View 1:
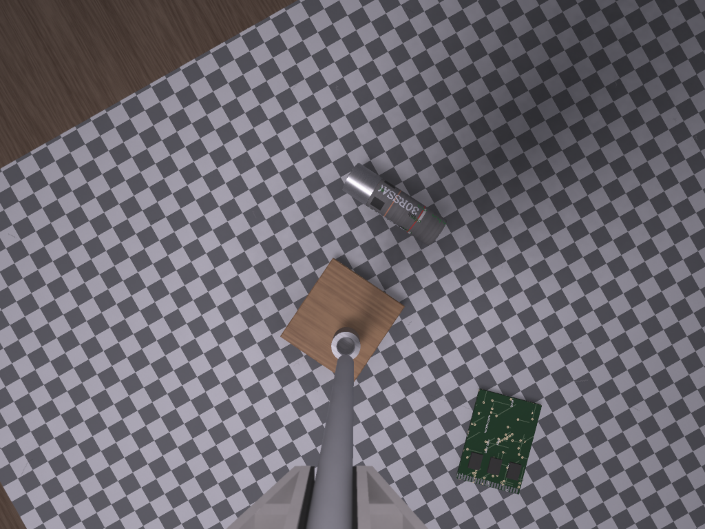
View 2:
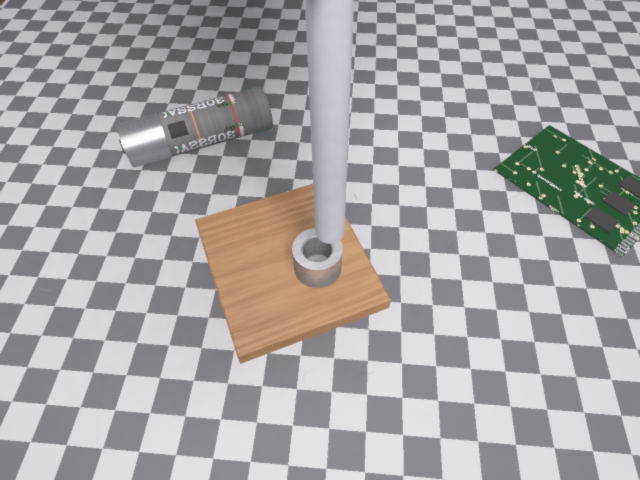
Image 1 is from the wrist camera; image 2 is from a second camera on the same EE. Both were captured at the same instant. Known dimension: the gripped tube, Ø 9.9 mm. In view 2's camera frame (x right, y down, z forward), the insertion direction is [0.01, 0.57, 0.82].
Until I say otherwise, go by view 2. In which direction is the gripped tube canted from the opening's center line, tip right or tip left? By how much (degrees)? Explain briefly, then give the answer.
Tip at [329, 231]
50 mm back along its center line: [329, 115]
If it were straight, that would be at [331, 115]
The difference has a component of 2.1 px left
At about 3.95 px/mm, that's 2.1 / 3.95 = 0.5 mm
Its tail end leans asin(0.5 / 50) = 1° that way, so its tip points right
So: right, 1°

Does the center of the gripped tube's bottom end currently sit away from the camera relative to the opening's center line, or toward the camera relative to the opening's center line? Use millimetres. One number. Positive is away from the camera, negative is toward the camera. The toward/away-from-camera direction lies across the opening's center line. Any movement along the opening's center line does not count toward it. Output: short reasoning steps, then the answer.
View 2: tip at [329, 231], opening at [317, 248]
View 1: tip at [345, 363], opening at [345, 346]
Let g be the gap along the axis, d the offset away from view 2's camera, and s the offset to the right in view 2
s ≈ 4.4 mm
In view 2 it looks 5.7 mm out along the axis: 0.56 g + 0.83 d - 0.02 s = 5.7
In view 1 it looks 9.3 mm out along the axis: 0.29 g - 0.6 d + 0.75 s = 9.3
Solving: g = 14.7 mm, d = -2.9 mm
So: -2.9

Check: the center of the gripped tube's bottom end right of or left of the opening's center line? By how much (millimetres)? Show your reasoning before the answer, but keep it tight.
Tip at [329, 231], opening at [317, 248]
Gap along the axis ≈ 14.6 mm
Pushed straight in, it lands at [329, 254]
Its miss has a component of 12.1 px right
Scale that way ≈ 2.72 px/mm
Offset = 12.1 / 2.72 = 4.4 mm
So: right, 4.4 mm
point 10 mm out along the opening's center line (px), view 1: [345, 351]
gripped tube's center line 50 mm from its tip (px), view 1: [341, 407]
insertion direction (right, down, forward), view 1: [0.00, 0.00, 1.00]
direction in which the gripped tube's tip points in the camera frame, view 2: [0.02, 0.57, 0.82]
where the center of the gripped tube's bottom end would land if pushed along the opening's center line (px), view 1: [346, 354]

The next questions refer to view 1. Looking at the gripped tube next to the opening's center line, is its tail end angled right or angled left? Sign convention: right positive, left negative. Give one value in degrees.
-1

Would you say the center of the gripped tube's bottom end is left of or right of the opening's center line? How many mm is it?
right, 0.5 mm
